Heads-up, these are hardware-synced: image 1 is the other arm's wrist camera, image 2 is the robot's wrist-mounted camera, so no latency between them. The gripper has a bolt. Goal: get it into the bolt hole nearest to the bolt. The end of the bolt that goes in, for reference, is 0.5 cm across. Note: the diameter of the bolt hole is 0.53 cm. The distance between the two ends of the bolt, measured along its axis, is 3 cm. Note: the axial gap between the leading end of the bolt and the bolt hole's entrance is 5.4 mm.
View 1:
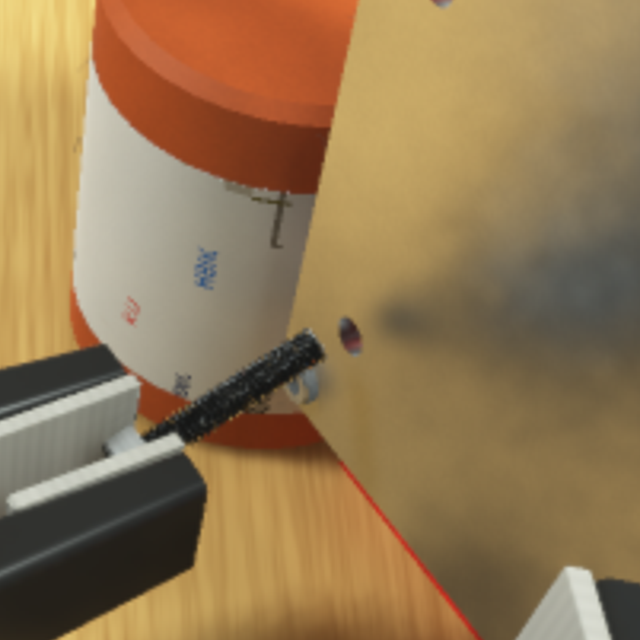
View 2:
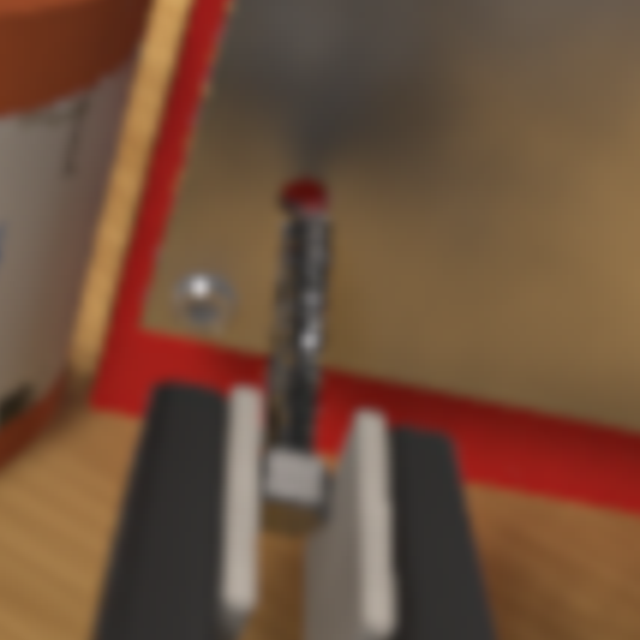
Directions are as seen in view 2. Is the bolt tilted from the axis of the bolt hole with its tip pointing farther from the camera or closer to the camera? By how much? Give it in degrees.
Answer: Closer, 19.1 degrees
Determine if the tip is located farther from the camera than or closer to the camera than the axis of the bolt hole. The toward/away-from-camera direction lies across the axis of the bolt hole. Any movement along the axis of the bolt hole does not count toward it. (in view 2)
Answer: Closer
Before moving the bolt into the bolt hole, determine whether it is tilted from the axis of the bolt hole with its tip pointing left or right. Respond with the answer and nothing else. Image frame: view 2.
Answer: Right
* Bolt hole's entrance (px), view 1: (350, 336)
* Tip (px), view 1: (316, 343)
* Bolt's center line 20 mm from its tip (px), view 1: (183, 428)
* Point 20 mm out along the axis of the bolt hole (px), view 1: (216, 386)
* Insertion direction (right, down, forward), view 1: [0.87, -0.33, 0.35]
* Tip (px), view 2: (308, 224)
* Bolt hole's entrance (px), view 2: (304, 199)
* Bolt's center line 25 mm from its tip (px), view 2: (286, 467)
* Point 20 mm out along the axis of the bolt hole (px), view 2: (302, 336)
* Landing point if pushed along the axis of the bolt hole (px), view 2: (308, 190)
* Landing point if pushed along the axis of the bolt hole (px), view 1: (352, 330)
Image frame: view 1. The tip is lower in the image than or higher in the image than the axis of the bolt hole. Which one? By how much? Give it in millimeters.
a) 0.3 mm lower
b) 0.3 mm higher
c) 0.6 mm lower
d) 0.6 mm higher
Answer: d
